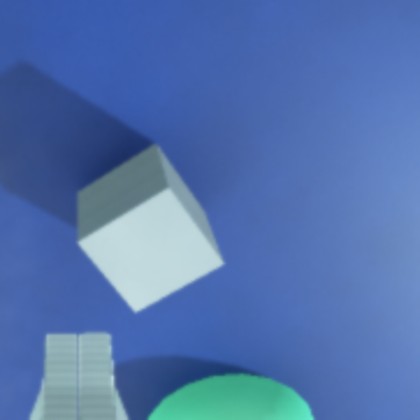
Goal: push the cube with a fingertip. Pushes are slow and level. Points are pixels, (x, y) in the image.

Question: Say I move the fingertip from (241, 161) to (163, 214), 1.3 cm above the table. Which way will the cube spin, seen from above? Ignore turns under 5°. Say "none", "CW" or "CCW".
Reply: none
